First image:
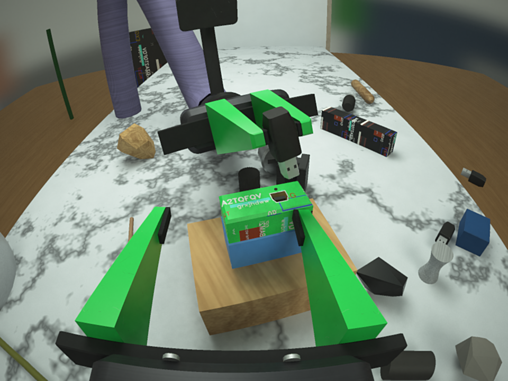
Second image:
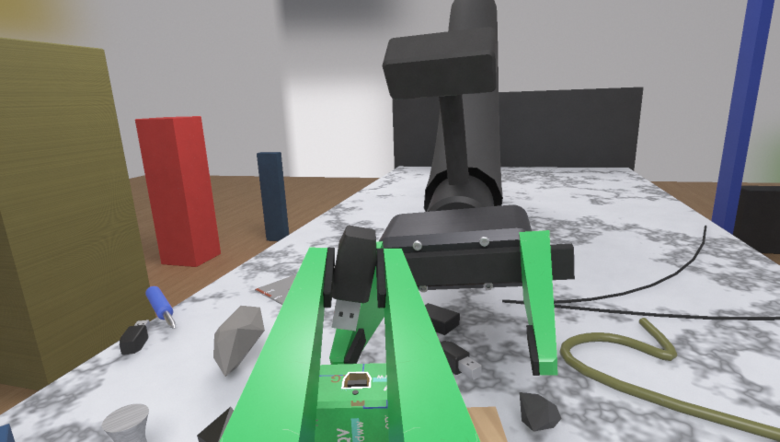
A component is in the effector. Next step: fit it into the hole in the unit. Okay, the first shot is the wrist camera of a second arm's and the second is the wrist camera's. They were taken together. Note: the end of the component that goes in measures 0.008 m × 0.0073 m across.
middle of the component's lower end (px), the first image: (291, 173)
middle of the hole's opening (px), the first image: (279, 196)
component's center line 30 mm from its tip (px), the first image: (277, 119)
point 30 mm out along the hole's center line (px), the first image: (280, 148)
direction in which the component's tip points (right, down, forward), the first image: [0.27, 0.76, 0.59]
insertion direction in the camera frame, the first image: [0.04, 0.78, 0.62]
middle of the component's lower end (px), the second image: (344, 323)
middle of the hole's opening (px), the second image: (357, 380)
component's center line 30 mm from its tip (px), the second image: (359, 242)
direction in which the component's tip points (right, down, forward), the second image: [-0.19, 0.93, 0.32]
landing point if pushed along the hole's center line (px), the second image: (347, 370)
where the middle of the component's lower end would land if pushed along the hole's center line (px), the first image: (289, 201)
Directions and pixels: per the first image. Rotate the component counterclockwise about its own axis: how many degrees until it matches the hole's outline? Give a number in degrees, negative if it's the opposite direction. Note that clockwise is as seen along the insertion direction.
-3
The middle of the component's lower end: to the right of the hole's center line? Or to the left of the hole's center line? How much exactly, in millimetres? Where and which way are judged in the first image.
right, 6 mm
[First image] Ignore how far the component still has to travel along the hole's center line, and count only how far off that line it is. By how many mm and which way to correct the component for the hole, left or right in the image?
6 mm left
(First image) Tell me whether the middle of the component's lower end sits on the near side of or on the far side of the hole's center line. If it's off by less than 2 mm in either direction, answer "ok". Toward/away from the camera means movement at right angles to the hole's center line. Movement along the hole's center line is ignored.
near side
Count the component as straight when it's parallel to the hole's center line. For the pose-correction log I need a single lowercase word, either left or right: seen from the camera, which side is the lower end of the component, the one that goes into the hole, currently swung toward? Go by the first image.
right
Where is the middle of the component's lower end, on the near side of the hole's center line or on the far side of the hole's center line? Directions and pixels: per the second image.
far side
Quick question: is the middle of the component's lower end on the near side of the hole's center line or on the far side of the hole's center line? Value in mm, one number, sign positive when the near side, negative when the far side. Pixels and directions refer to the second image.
-6
